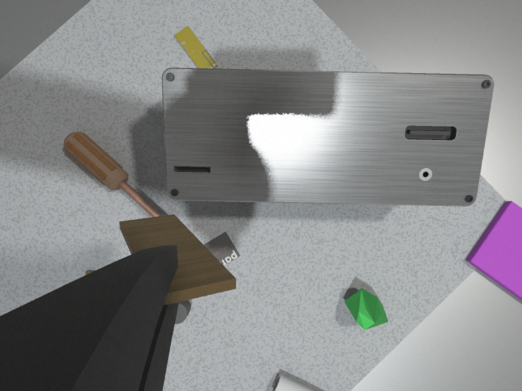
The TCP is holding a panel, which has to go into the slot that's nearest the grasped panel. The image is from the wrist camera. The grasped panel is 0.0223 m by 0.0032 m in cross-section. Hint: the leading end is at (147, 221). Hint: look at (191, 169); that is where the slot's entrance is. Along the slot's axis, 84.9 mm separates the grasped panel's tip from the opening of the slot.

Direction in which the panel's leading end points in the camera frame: [-0.46, -0.22, 0.86]

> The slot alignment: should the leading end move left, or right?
Right

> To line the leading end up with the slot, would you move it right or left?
Right

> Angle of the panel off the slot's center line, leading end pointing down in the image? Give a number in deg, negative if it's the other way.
0

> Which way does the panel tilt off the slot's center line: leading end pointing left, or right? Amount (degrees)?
Left, 27°

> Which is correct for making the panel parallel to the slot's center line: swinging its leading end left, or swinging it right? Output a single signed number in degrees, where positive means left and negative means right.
-27

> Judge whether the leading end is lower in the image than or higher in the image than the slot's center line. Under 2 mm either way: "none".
Lower

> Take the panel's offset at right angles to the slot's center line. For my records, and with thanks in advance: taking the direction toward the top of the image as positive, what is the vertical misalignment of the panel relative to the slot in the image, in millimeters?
-6.8 mm
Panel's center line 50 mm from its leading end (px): (179, 266)
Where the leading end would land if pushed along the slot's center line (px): (188, 180)
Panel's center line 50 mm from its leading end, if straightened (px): (96, 272)
